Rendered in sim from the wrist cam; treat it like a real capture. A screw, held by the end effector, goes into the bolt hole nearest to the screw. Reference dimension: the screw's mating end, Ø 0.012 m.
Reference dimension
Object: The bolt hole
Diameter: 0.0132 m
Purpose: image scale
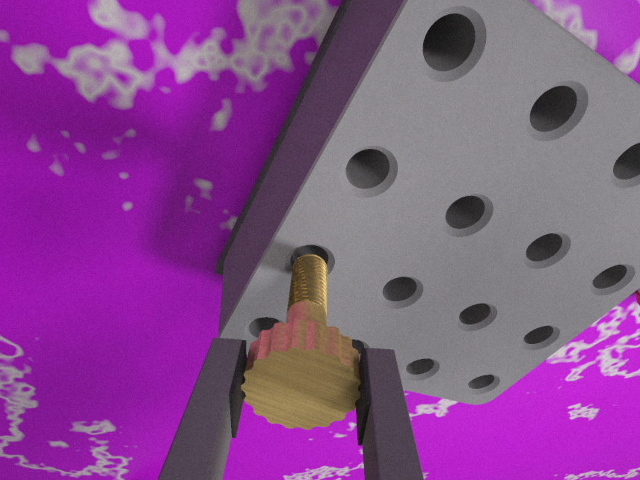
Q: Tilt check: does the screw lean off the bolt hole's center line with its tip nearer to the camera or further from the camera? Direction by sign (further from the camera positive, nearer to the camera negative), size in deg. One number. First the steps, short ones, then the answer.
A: If it were straight, the screw would be seen about 42° from end-on
It's seen about 33° from end-on
Its rear end leans 42 - 33 = 9° nearer to the camera, so its tip points further from the camera
=> 9
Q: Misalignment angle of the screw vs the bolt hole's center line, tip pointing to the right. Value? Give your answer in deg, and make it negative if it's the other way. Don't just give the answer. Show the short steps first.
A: Tip at (310, 267)
50 mm back along its center line: (302, 379)
If it were straight, that would be at (327, 397)
The difference has a component of 22.0 px to the left
At about 3.98 px/mm, that's 22.0 / 3.98 = 5.5 mm
Its rear end leans asin(5.5 / 50) = 6° that way, so its tip points to the right
=> 6
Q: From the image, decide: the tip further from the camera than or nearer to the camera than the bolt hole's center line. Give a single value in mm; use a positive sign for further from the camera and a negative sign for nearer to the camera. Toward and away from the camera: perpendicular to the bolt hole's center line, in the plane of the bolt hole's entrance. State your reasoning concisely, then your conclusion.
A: Tip at (310, 267), bolt hole at (309, 263)
Gap along the axis ≈ 1.2 mm
Pushed straight in, it lands at (309, 265)
Its miss has a component of 1.7 px further from the camera
Scale that way ≈ 2.18 px/mm
Offset = 1.7 / 2.18 = 0.8 mm
=> 0.8
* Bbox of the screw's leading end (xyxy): [293, 253, 326, 281]
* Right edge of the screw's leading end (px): (326, 266)
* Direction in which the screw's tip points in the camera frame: [0.01, -0.55, 0.83]
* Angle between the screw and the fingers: 0 degrees
